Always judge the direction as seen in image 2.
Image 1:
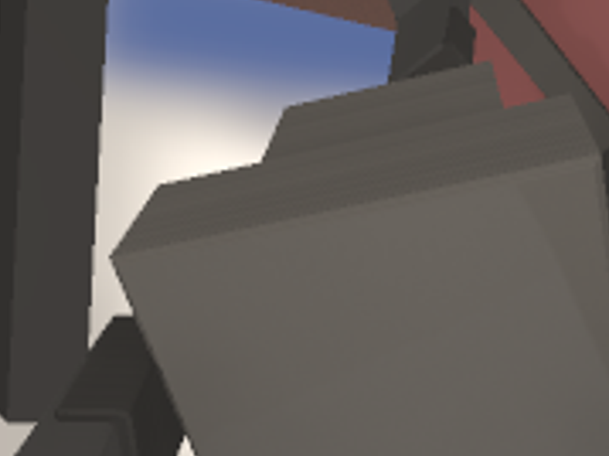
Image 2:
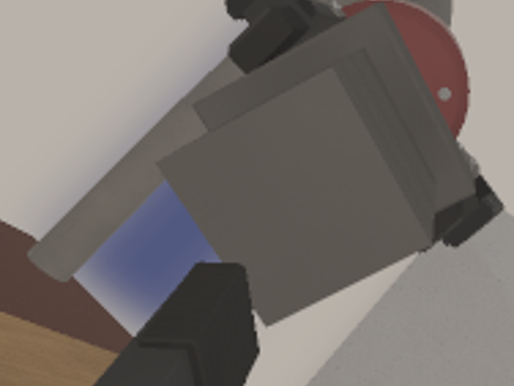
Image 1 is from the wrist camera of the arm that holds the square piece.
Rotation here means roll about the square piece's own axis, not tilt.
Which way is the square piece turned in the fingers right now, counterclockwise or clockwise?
Clockwise
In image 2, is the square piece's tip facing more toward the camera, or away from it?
Toward
